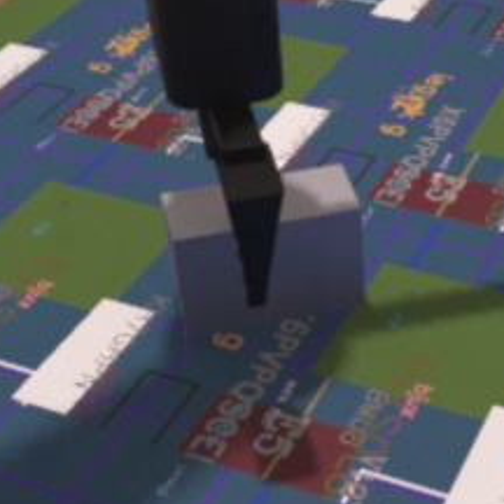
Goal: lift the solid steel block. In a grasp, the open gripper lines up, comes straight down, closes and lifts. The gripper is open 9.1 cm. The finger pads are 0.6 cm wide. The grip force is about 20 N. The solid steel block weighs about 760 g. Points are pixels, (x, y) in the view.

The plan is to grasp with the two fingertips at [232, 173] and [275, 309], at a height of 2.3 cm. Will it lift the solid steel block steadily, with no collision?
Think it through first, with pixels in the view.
Way in: clear.
The fingers overlap it by 2.3 cm from their tips.
Width at the pads: 3.0 cm
Once gripped, the pads press on it head-on.
Weight: about 760 g
Center of mass: [265, 250], 0.3 cm horizontally from the middle of where it's gripped
The pads can hold that.
Answer: Yes.
